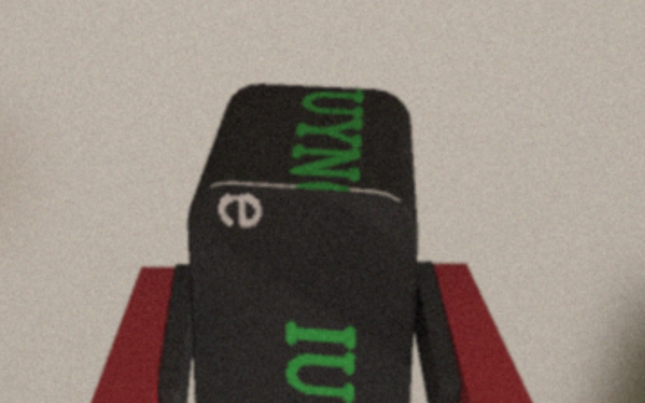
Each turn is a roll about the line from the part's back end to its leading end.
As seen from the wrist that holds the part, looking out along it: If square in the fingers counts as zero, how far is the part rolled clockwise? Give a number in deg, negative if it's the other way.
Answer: 0
